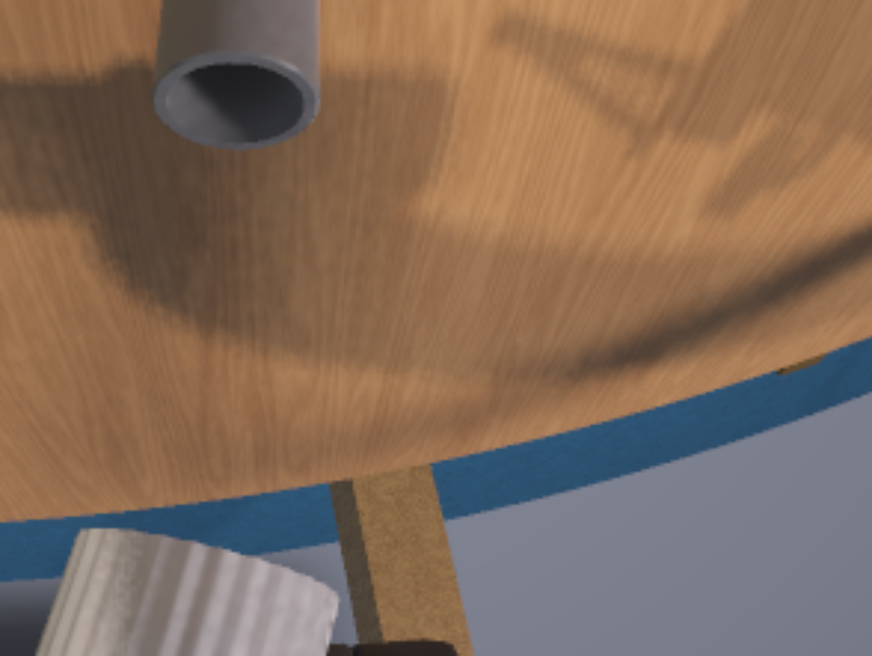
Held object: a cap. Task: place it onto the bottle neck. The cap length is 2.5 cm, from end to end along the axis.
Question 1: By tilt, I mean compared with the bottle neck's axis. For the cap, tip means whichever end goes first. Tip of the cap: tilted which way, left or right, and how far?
11° to the right
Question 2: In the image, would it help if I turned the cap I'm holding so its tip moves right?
No
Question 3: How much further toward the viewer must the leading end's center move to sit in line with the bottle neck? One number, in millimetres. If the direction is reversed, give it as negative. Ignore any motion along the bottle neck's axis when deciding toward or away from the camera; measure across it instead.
5.9
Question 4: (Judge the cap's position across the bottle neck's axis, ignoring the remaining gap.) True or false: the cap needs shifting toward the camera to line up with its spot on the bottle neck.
True
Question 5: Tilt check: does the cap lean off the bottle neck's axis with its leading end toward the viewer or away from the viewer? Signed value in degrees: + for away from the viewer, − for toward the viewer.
0
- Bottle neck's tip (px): x=235, y=105
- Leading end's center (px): x=207, y=572
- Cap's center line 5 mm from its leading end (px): x=186, y=642
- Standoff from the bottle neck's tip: 33.7 mm
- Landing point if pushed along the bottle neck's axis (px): x=232, y=147
